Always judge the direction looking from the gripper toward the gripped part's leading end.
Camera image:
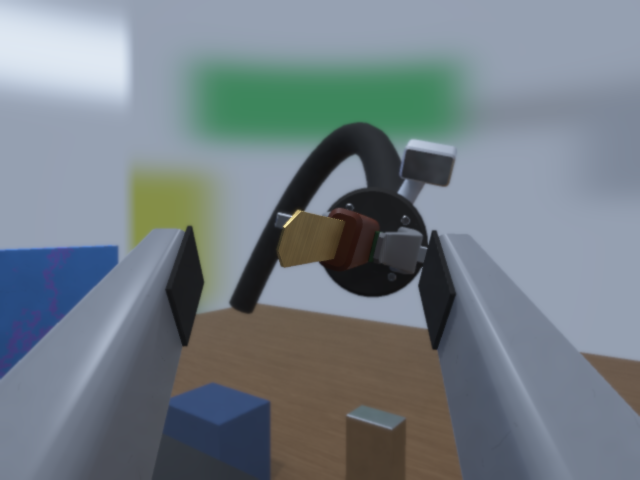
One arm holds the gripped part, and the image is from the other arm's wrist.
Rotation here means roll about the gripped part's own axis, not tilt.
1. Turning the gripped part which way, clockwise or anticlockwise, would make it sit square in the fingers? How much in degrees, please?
4 deg clockwise
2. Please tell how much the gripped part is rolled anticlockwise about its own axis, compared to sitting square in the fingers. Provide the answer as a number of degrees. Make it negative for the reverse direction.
4
